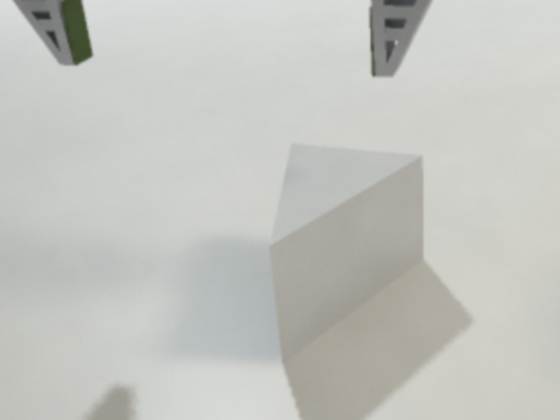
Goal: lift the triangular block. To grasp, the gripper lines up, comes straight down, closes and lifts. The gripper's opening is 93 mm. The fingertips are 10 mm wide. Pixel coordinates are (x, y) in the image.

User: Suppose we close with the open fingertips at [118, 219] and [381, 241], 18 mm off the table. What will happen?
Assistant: A finger hits the triangular block on the way in.
